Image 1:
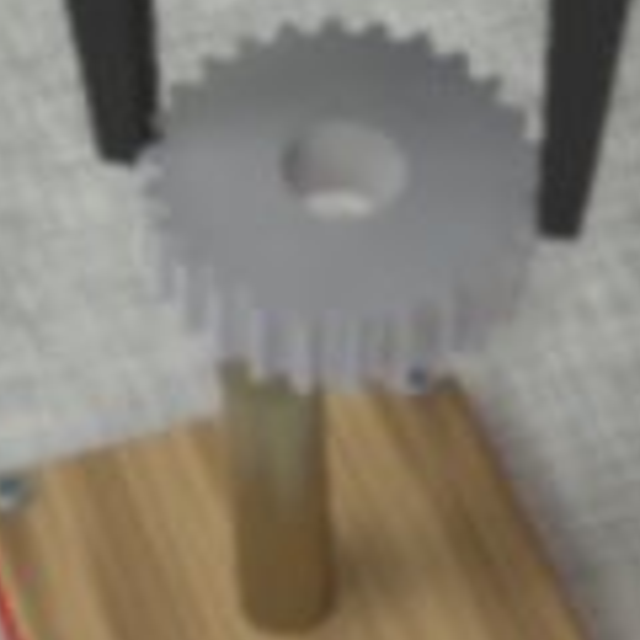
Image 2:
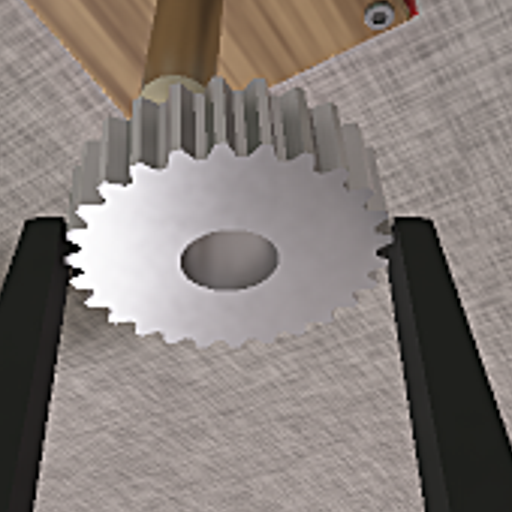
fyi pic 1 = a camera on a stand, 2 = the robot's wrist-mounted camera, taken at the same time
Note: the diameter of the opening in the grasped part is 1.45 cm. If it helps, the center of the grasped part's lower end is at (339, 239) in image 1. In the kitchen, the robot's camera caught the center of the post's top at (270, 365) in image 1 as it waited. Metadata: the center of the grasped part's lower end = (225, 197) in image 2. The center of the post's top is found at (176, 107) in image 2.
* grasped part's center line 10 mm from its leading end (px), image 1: (342, 183)
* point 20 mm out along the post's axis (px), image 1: (261, 249)
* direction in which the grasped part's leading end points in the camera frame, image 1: [-0.04, 0.50, 0.86]
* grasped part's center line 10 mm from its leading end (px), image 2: (228, 248)
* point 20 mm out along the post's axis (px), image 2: (165, 184)
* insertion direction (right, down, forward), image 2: [0.04, -0.74, 0.67]
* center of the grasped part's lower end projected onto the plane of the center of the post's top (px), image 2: (231, 106)
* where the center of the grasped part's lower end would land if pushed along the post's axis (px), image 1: (346, 373)
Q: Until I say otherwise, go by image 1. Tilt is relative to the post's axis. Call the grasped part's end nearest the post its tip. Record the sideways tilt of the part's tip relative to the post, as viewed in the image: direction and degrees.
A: Left, 3.4°
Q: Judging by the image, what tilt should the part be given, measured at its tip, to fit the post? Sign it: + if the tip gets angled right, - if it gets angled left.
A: 3.4°
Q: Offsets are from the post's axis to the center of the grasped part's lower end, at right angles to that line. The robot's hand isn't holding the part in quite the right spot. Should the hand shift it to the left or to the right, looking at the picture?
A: It should shift it to the left.
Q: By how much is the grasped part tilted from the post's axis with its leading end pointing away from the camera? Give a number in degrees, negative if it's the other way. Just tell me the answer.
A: +5.7
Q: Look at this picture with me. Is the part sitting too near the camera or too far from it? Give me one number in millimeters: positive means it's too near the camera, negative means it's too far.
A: +2.2 mm
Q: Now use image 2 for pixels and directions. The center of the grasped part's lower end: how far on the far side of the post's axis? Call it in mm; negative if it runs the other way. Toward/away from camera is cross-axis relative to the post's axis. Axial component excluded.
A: -1.5
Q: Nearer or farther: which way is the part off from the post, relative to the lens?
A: Nearer
